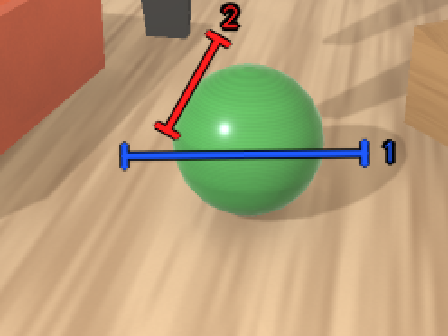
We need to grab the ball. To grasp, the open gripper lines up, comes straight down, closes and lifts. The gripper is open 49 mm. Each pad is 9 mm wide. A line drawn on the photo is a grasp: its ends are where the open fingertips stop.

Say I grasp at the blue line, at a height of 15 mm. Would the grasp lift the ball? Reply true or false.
true
